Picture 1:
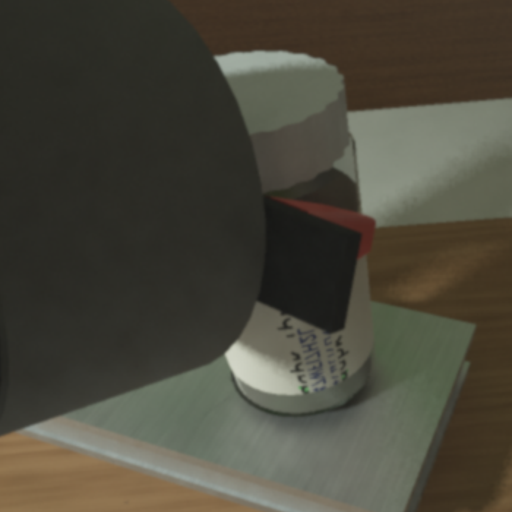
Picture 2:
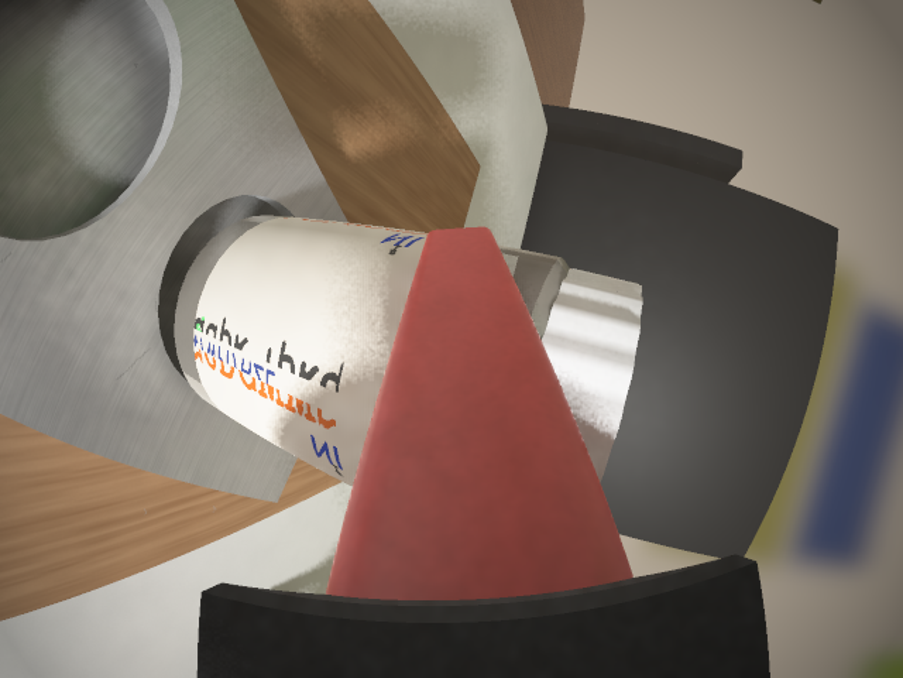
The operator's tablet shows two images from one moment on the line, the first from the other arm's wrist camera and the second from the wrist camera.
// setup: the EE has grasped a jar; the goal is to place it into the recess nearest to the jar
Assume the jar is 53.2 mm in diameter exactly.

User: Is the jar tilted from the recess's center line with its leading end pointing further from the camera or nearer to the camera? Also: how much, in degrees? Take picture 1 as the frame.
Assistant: nearer, 1.4°
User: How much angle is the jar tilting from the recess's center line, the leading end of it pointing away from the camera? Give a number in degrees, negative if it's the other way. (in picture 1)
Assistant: -1.4
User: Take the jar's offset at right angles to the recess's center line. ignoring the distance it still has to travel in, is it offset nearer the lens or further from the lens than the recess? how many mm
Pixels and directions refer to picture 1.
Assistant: nearer the lens, 4.1 mm
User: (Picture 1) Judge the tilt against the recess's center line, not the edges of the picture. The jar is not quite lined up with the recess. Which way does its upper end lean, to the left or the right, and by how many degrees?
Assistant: To the left, 1.6°
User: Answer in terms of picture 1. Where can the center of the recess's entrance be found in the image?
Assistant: (301, 363)
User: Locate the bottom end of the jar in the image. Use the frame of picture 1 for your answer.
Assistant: (306, 363)
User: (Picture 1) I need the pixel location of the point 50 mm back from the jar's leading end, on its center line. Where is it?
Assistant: (275, 239)
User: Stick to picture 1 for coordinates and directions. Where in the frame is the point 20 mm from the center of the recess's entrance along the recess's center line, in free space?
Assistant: (292, 322)
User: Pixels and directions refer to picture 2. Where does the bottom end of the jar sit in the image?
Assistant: (256, 315)
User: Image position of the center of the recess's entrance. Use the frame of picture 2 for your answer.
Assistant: (246, 297)
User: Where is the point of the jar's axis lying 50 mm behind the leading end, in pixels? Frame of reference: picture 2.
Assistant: (416, 368)
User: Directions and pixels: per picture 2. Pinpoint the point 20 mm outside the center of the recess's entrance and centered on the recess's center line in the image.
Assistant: (297, 314)
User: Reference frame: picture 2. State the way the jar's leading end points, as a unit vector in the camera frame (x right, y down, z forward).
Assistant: [-0.91, -0.24, 0.35]
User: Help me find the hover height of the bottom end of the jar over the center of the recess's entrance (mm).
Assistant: 3.2 mm
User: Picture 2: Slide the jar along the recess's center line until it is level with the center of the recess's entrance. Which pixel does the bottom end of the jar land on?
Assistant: (248, 312)
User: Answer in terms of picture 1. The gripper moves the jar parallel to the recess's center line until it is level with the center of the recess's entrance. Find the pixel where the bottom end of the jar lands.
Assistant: (307, 369)
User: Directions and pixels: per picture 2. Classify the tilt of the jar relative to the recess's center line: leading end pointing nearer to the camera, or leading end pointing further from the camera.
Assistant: further
